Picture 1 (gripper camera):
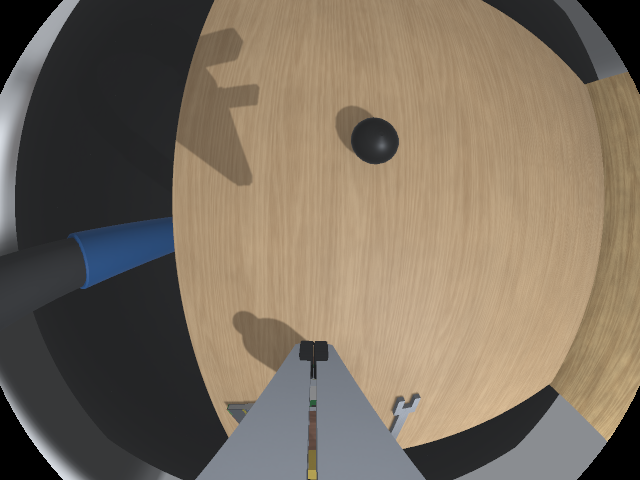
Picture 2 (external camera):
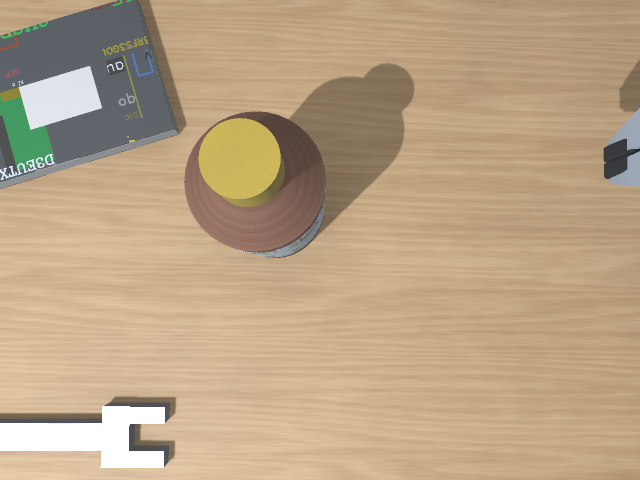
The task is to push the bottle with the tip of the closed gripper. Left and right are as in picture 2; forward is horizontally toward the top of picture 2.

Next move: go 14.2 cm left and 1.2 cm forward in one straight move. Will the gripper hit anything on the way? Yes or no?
Yes
